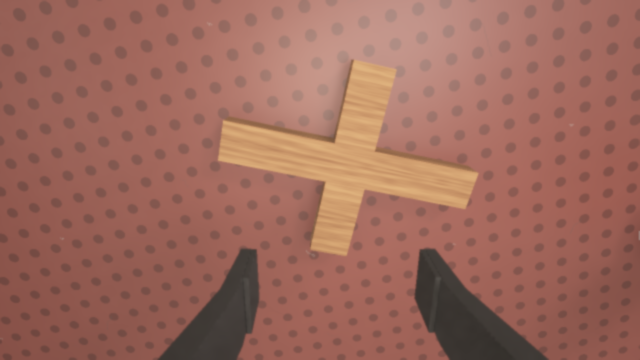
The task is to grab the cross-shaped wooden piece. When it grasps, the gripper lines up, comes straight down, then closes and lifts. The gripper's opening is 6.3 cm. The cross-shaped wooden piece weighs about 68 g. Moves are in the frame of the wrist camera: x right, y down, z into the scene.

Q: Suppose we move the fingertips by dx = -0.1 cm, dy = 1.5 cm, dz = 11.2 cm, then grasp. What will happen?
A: It's held firmly, and lifts cleanly.

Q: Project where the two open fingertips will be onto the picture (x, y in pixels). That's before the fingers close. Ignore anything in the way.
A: [284, 254] and [373, 254]

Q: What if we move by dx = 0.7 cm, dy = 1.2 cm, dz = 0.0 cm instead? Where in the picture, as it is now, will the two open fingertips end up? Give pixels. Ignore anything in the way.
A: [276, 303] and [434, 303]

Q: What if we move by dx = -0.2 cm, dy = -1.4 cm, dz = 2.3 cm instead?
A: [263, 231] and [399, 231]

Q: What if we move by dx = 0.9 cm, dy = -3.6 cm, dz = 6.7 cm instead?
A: [294, 181] and [401, 181]

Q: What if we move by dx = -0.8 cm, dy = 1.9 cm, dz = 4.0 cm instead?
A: [256, 291] and [380, 290]

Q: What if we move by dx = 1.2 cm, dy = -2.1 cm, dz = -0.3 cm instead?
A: [288, 221] and [448, 221]

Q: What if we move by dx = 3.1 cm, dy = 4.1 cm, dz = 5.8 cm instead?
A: [332, 321] and [445, 321]

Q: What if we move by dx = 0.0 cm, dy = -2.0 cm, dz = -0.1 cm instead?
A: [257, 225] and [417, 225]

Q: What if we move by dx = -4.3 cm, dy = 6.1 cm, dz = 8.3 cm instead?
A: [212, 336] and [312, 336]
